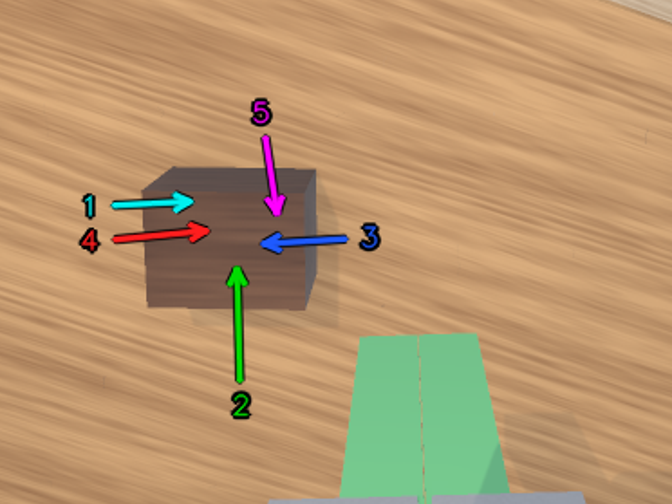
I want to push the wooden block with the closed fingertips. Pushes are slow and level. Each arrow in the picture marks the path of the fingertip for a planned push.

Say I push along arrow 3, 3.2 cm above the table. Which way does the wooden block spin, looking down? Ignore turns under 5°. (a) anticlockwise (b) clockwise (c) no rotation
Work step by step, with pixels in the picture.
The push goes from (344, 239) to (264, 243).
In the picture, it goes mostly left.
The center of mass is at (235, 234). Projected to the push's height, it's at (228, 246).
The push's line passes through the center of mass.
Pushing left, through the center of mass, slides it with almost no turn.
Answer: c
